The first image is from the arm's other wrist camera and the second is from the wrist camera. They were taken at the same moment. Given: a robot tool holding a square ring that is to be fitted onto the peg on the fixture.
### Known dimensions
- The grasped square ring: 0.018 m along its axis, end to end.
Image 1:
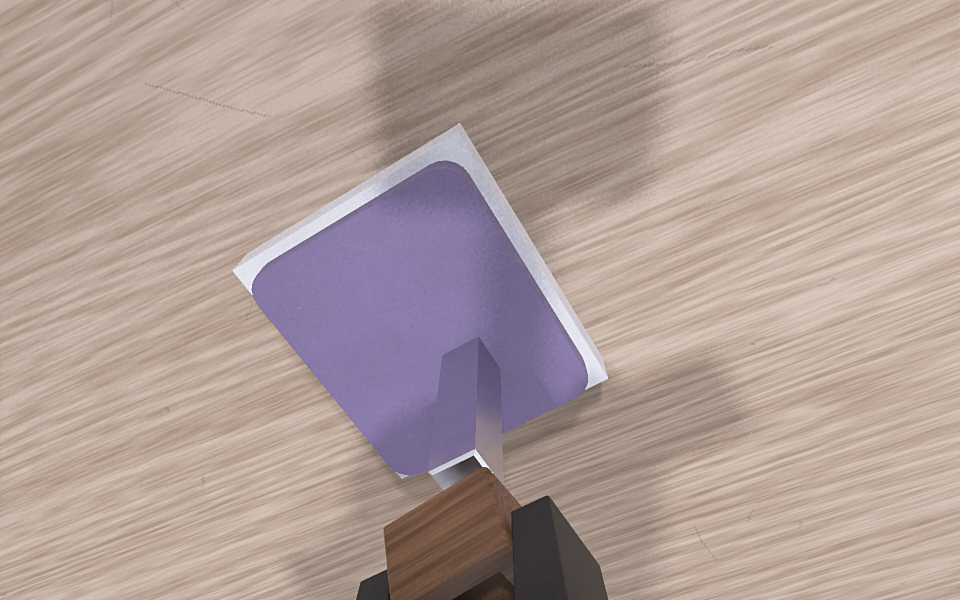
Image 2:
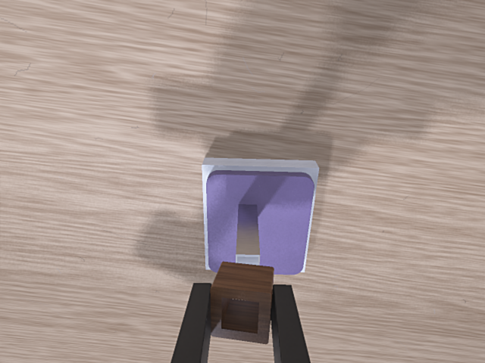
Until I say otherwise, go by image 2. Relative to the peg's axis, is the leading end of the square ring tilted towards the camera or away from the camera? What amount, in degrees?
9.6° away
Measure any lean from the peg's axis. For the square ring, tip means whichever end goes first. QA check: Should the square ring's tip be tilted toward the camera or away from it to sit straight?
The tip should be tilted 9.6° toward the camera.
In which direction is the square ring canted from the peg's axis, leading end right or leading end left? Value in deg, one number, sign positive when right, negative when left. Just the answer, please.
8.1
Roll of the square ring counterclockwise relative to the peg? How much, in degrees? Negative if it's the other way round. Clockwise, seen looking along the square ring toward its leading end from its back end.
0.6
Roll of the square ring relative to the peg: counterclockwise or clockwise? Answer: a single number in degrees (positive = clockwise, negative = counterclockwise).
-0.6
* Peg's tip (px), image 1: [465, 482]
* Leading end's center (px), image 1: [465, 529]
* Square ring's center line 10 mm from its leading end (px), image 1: [475, 573]
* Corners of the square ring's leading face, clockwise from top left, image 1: [380, 527], [485, 463], [544, 531], [447, 589]
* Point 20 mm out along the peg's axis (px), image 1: [462, 556]
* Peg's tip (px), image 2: [247, 265]
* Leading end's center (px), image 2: [246, 286]
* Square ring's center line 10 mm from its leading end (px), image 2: [243, 301]
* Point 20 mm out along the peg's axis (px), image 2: [247, 298]
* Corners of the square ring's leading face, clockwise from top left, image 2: [221, 260], [274, 266], [271, 312], [220, 305]
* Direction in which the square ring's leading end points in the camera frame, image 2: [0.16, -0.26, 0.95]
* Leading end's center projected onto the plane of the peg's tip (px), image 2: [246, 265]
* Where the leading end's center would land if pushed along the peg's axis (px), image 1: [467, 481]
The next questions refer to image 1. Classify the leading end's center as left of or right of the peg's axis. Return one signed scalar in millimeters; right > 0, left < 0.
0.3
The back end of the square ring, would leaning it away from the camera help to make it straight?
No
